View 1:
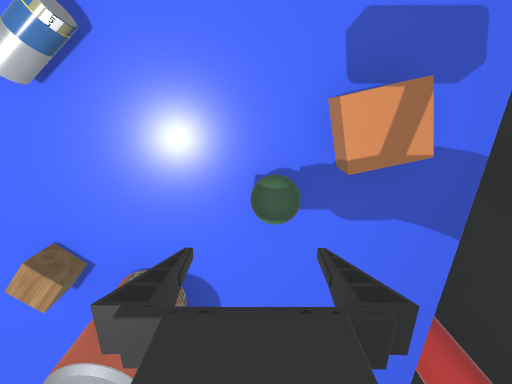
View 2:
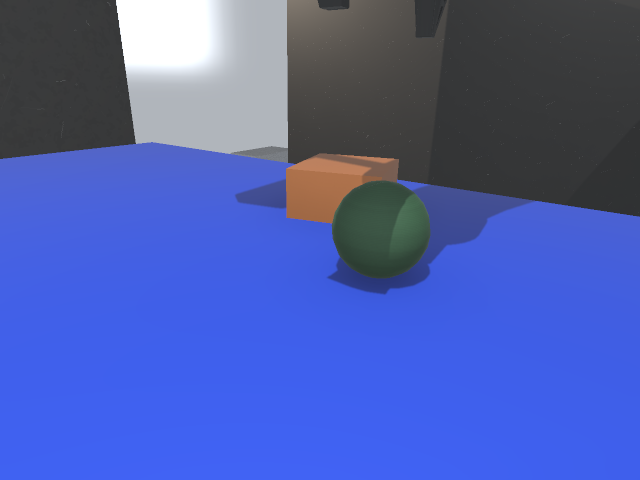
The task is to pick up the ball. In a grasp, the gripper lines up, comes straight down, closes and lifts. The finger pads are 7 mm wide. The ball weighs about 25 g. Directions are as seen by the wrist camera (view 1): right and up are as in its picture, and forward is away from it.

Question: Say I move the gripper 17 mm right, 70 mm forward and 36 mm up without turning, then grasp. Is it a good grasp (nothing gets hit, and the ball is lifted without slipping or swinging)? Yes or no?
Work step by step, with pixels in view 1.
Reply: Open fingertips: (233, 190) and (317, 190)
Their height above the table: 23 mm
Way in: clear.
The fingers overlap it by 20 mm from their tips.
Width at the pads: 41 mm
Once gripped, the pads press on it about 20° from head-on.
Weight: about 25 g
Center of mass: (275, 199), 9 mm horizontally from the middle of where it's gripped
The pads can hold that.
Answer: Yes
